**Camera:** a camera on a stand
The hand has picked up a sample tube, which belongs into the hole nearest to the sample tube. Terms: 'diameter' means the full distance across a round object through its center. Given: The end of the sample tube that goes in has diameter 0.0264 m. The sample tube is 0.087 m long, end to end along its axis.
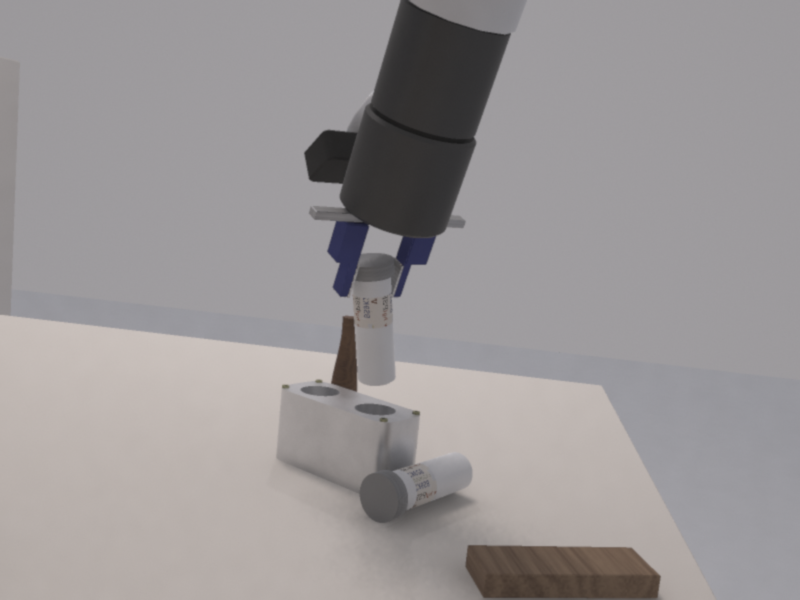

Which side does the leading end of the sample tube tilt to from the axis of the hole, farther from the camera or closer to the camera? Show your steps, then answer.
If it were straight, the sample tube would be seen about 77° from end-on
It's seen about 65° from end-on
Its rear end leans 77 - 65 = 12° closer to the camera, so its leading end points farther from the camera
=> Farther
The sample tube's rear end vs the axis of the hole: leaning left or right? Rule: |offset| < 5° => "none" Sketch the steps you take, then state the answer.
Leading end at [377, 378]
50 mm back along its center line: [373, 311]
If it were straight, that would be at [383, 308]
The difference has a component of 10.2 px left
At about 1.46 px/mm, that's 10.2 / 1.46 = 7.0 mm
Its rear end leans asin(7.0 / 50) = 8° that way, so its leading end points right
=> Left
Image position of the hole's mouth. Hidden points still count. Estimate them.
[375, 409]
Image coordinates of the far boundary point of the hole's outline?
[375, 403]
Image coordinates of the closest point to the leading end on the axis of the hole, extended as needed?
[378, 379]
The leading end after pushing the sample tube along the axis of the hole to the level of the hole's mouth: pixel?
[374, 408]
